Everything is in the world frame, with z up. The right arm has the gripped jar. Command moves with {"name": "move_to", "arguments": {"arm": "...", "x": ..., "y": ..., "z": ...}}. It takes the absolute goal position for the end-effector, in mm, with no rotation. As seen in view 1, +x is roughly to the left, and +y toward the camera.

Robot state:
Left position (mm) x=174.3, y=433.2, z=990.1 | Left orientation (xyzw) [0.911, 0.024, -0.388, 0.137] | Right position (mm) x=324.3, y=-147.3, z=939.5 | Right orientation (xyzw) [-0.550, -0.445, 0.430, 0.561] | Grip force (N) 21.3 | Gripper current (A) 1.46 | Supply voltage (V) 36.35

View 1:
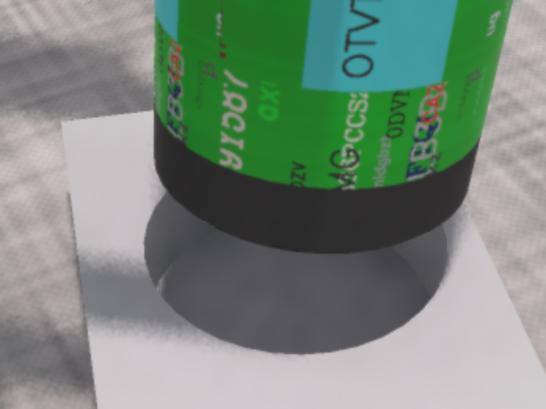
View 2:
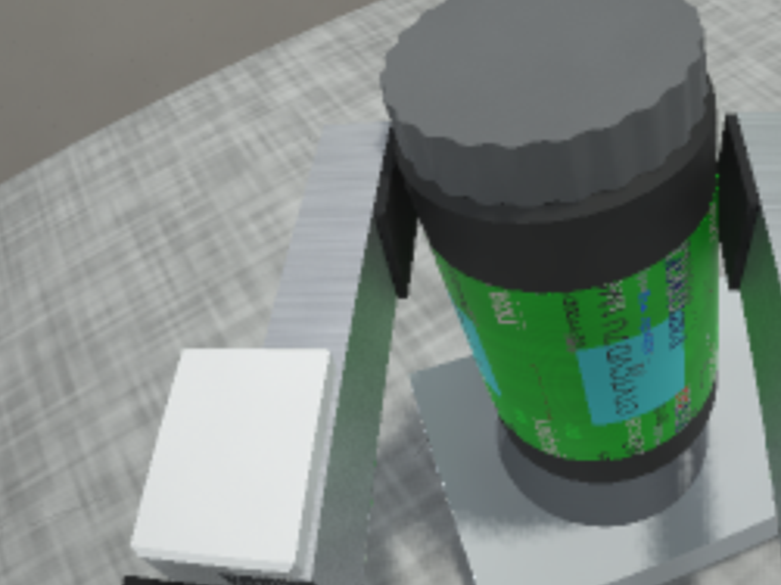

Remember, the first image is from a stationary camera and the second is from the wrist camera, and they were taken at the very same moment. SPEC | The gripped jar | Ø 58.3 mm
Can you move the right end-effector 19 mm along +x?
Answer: {"name": "move_to", "arguments": {"arm": "right", "x": 343.3, "y": -147.3, "z": 939.5}}

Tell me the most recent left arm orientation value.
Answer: [0.911, 0.024, -0.388, 0.137]

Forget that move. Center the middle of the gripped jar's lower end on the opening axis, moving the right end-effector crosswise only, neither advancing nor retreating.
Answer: {"name": "move_to", "arguments": {"arm": "right", "x": 326.4, "y": -147.8, "z": 939.5}}
